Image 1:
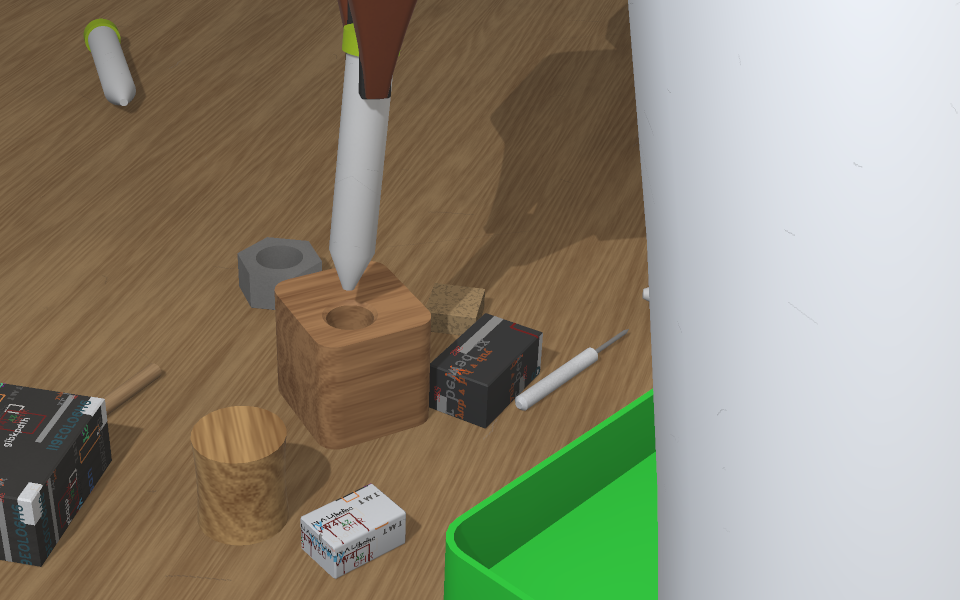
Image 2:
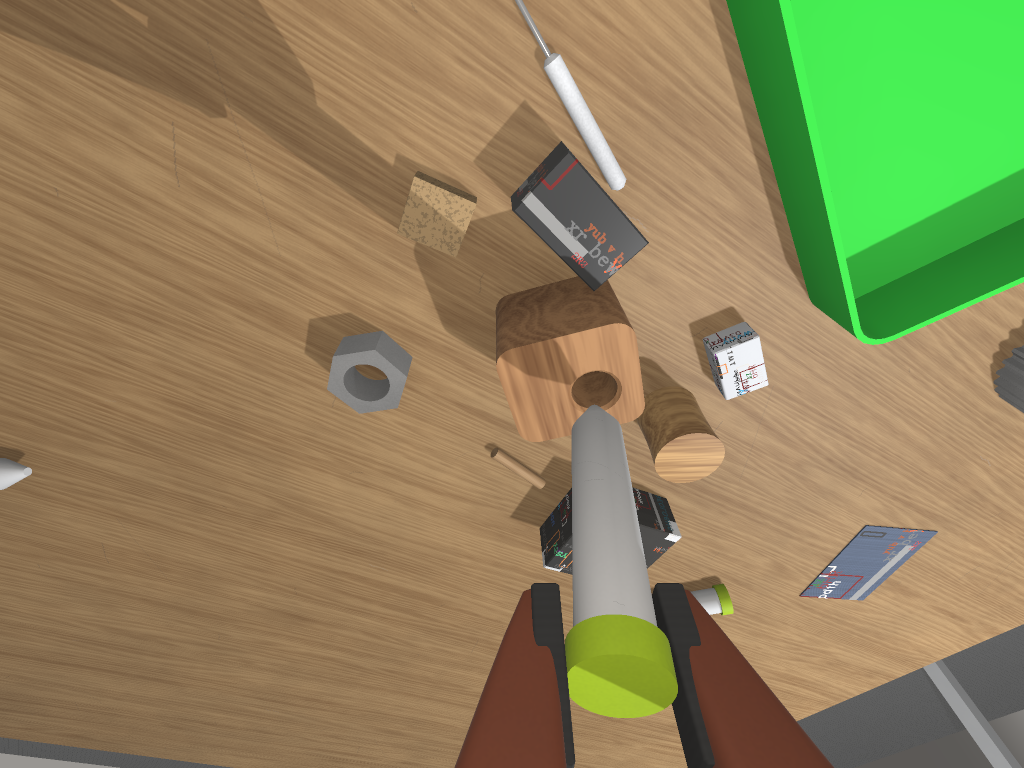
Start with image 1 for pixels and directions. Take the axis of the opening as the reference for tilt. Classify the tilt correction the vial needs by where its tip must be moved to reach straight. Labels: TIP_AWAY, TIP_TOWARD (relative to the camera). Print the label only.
TIP_AWAY
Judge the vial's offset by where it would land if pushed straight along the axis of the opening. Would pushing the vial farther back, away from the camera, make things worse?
Yes
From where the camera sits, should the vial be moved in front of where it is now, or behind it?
in front
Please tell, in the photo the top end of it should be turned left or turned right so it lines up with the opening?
left
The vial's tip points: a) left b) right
a
